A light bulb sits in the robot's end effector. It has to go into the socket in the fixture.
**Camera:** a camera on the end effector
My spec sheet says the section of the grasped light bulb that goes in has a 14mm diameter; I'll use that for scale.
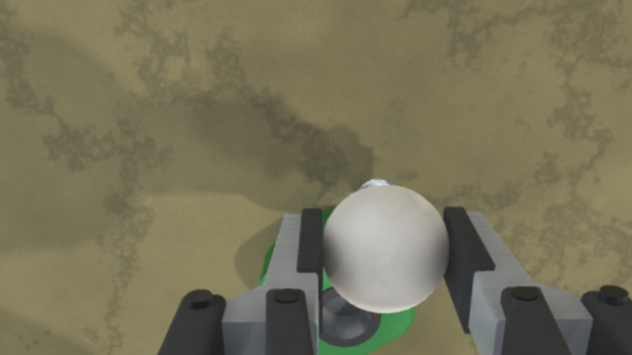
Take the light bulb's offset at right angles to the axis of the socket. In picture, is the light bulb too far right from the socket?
Yes
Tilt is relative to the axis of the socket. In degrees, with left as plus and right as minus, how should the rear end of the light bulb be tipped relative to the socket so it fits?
-2°
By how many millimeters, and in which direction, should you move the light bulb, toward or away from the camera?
37.5 mm away from the camera
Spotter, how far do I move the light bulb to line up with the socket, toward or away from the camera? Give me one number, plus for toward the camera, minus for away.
-37.5 mm
